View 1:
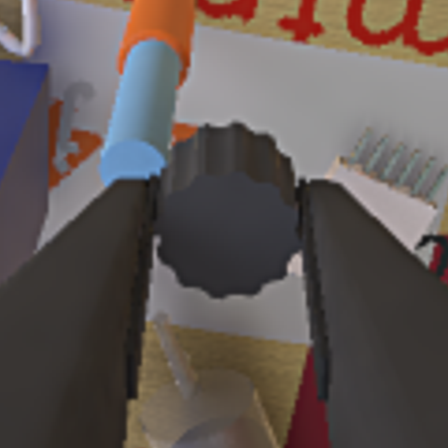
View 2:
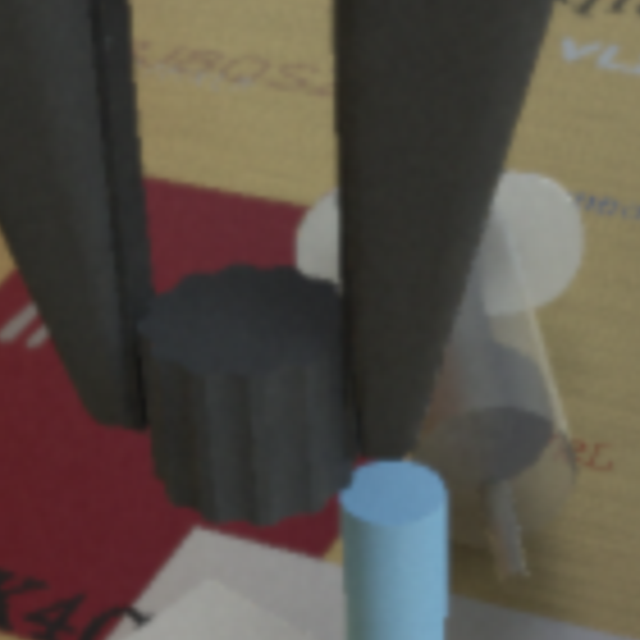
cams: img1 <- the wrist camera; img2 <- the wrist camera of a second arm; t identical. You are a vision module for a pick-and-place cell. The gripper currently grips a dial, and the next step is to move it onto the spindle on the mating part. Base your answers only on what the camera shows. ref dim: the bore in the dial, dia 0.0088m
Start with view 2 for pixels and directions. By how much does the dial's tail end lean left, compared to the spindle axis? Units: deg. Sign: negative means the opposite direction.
0

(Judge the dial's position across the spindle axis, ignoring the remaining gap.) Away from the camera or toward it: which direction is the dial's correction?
Toward the camera.

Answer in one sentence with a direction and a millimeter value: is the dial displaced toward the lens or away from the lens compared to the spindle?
It is displaced 5 mm away from the lens.
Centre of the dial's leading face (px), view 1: [227, 183]
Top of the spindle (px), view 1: [133, 170]
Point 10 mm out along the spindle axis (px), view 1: [126, 207]
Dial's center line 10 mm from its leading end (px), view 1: [227, 220]
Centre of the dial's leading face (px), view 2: [256, 462]
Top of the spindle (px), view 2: [392, 492]
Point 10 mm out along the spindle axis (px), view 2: [390, 389]
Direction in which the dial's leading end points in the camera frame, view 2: [-0.01, 0.82, 0.57]
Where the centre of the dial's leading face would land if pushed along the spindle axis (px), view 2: [256, 464]
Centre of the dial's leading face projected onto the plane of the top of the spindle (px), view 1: [227, 182]
